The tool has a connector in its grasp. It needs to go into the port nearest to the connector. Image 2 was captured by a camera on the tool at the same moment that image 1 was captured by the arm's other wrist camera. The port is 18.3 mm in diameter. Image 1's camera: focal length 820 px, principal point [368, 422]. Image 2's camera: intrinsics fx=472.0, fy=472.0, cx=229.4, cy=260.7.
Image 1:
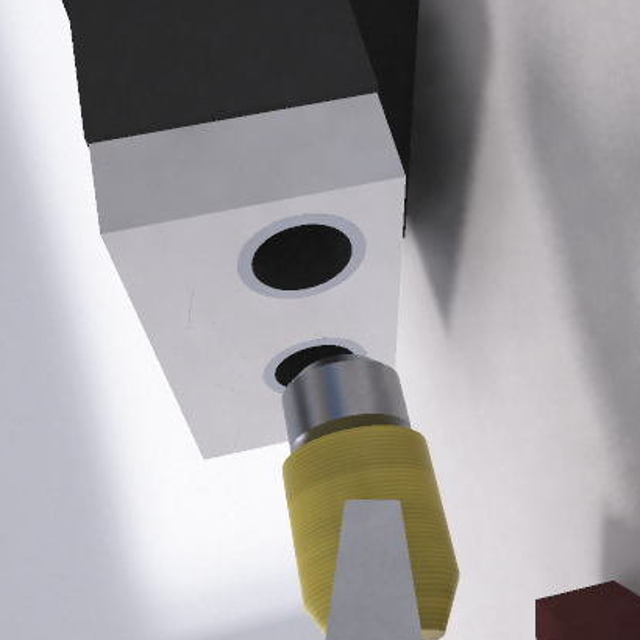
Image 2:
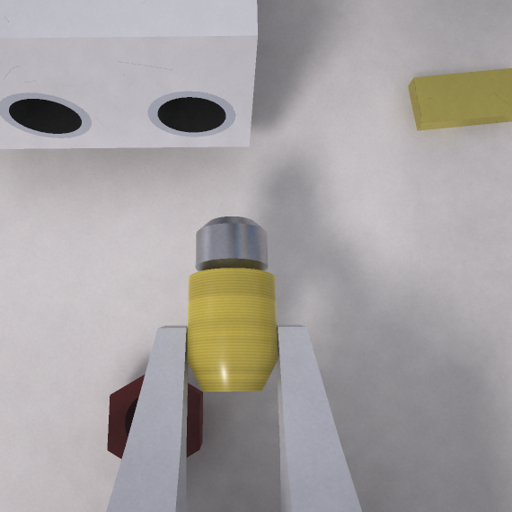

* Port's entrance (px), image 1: [302, 258]
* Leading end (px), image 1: [337, 376]
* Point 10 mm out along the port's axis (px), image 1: [314, 304]
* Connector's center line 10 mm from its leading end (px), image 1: [349, 435]
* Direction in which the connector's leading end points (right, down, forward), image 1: [-0.19, -0.88, 0.43]
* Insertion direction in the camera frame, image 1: [-0.24, -0.87, 0.43]
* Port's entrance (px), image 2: [192, 115]
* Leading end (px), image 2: [231, 225]
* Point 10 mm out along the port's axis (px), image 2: [191, 150]
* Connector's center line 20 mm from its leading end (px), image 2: [231, 302]
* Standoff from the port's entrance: 30.7 mm
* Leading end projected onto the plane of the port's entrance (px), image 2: [230, 115]
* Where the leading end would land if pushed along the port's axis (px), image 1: [297, 220]
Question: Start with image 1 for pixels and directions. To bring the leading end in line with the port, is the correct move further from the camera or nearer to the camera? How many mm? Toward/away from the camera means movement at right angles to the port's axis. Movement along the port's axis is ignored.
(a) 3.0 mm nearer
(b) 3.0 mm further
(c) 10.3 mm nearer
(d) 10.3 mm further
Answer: d
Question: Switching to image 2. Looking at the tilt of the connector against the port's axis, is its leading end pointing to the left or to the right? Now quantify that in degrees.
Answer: Right, 0.3 degrees
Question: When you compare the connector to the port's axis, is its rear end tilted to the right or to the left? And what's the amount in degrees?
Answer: Left, 0.3 degrees
